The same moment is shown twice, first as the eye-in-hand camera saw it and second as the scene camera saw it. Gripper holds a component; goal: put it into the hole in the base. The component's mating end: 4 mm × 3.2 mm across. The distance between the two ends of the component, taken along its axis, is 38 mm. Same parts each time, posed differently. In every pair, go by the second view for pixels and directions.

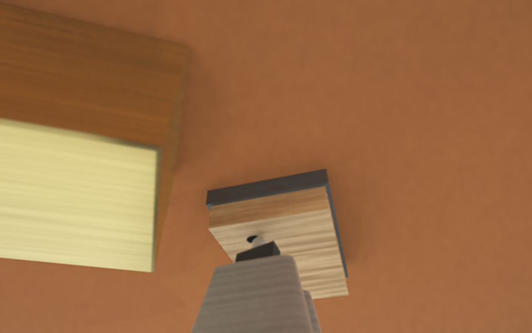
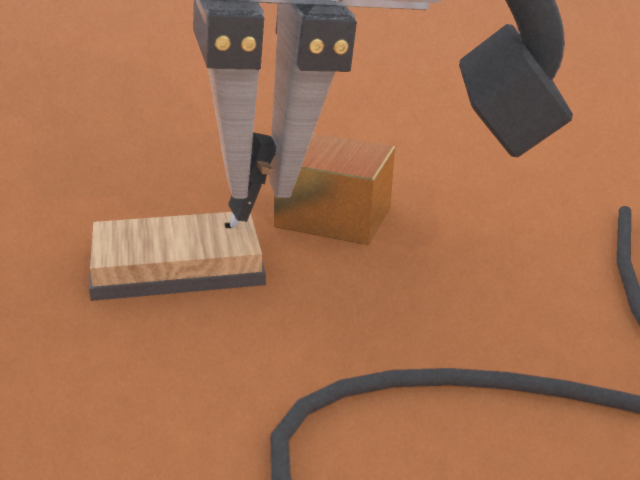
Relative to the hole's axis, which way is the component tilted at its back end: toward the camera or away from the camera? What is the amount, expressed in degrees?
away, 1 degree
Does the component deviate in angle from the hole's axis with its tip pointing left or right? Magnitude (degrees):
left, 21 degrees
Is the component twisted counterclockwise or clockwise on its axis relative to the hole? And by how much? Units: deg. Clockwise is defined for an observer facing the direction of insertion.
counterclockwise, 12 degrees
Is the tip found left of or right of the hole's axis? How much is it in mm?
right, 1.3 mm
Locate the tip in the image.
(232, 226)
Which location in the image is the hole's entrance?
(228, 225)
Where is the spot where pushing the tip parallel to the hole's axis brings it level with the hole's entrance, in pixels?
(232, 227)

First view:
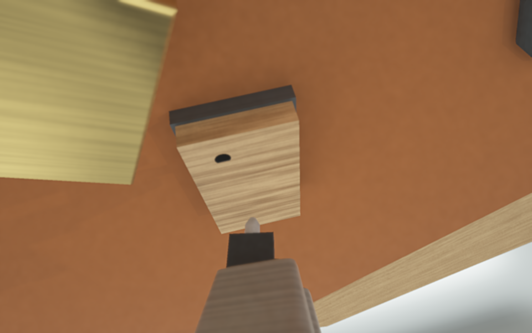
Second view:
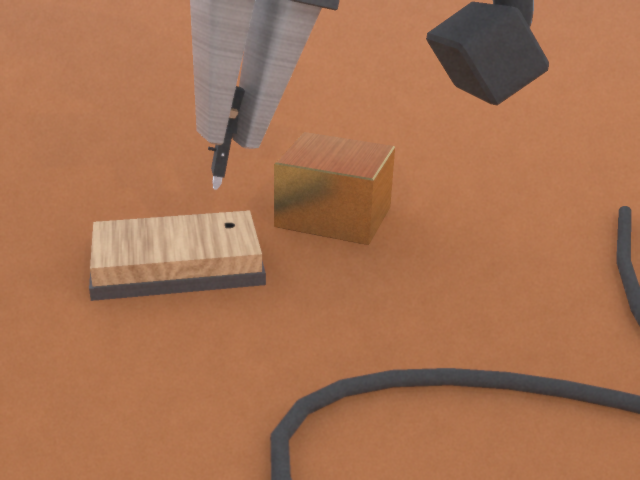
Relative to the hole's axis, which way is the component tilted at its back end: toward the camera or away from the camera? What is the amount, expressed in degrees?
away, 12 degrees
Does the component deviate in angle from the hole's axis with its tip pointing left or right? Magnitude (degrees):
left, 12 degrees
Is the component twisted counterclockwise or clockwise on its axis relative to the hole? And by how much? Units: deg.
clockwise, 2 degrees
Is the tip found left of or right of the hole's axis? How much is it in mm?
left, 4.7 mm
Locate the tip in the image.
(214, 188)
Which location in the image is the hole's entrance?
(228, 225)
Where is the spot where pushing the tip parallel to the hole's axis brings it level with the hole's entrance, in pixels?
(216, 232)

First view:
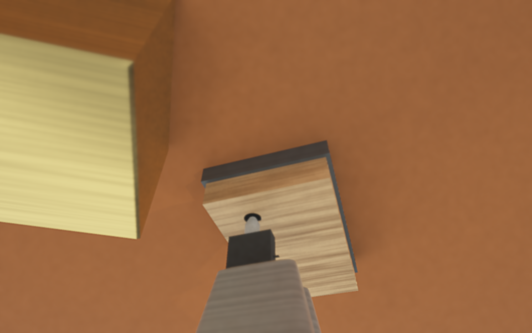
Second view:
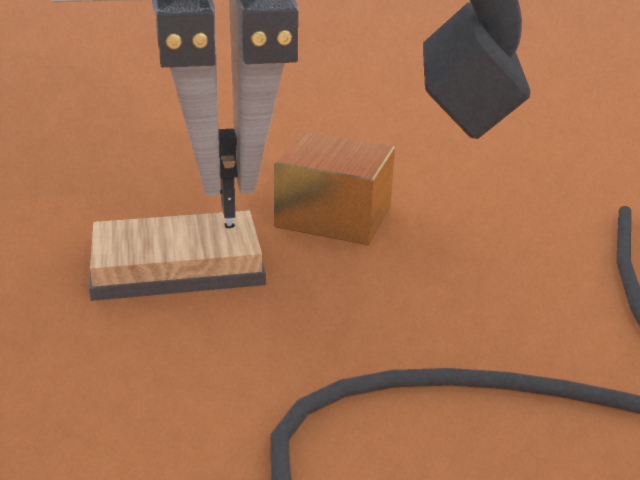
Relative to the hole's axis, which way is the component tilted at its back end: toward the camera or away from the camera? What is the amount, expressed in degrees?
0 degrees
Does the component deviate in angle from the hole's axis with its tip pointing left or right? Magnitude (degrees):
0 degrees
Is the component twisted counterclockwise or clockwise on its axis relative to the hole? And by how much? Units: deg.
0 degrees
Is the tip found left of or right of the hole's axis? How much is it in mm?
0.0 mm
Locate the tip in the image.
(228, 225)
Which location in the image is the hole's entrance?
(228, 225)
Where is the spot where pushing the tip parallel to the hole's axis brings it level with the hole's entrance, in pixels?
(228, 225)
